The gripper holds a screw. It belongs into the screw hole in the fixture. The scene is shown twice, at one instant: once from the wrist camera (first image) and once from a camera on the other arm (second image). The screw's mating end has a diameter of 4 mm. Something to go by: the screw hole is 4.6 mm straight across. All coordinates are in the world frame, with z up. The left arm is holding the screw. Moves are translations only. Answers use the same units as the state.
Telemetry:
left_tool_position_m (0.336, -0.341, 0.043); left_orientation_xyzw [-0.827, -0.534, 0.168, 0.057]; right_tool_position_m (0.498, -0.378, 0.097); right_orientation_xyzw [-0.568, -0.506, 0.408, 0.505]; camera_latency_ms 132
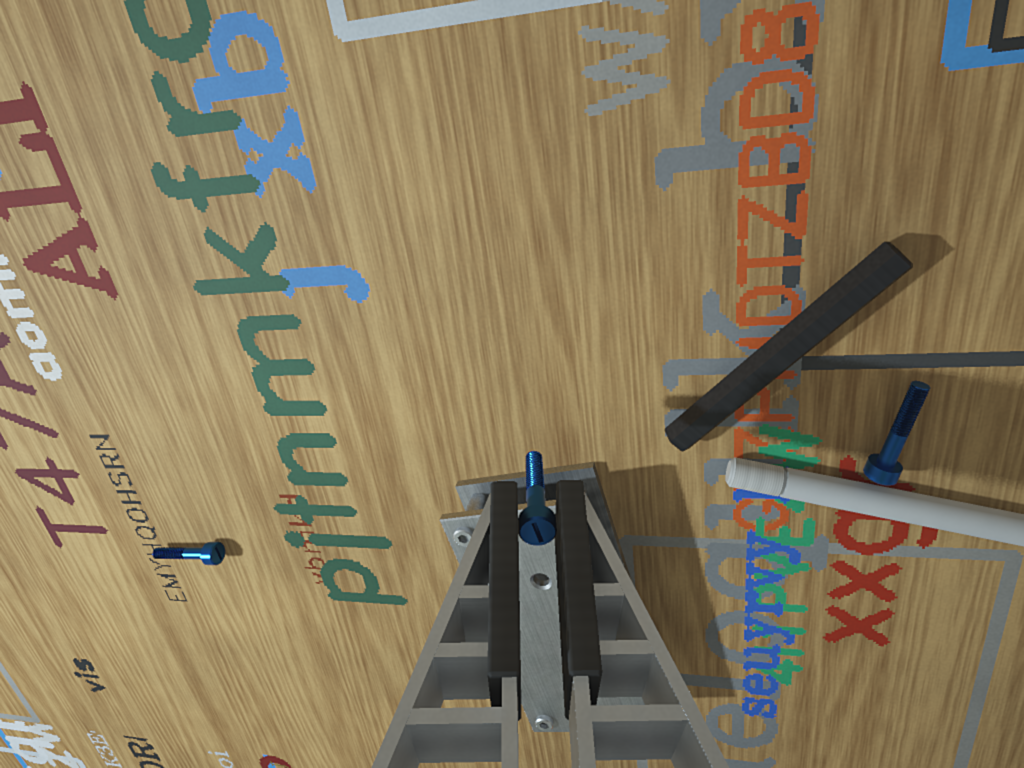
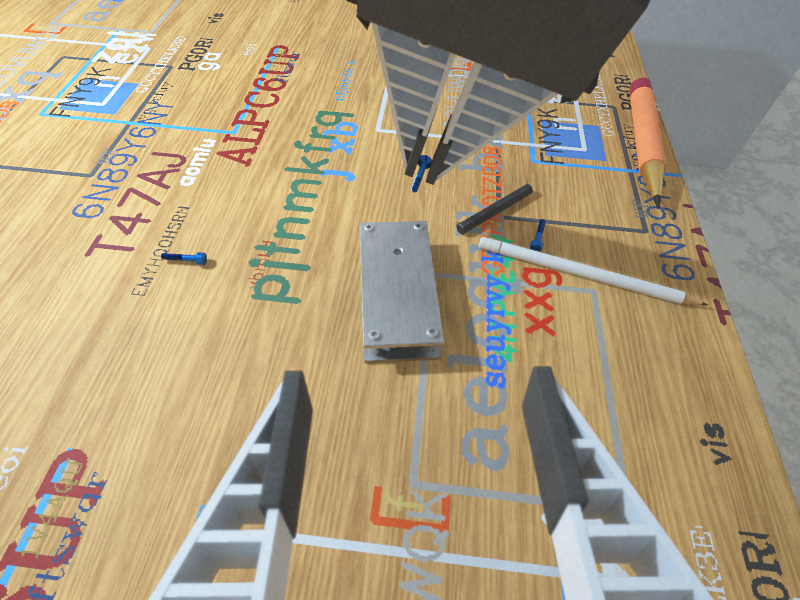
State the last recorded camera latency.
132 ms
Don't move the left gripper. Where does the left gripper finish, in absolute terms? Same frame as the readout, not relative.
(0.336, -0.341, 0.043)
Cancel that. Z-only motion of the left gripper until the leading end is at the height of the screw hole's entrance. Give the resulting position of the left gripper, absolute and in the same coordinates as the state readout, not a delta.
(0.336, -0.341, 0.036)
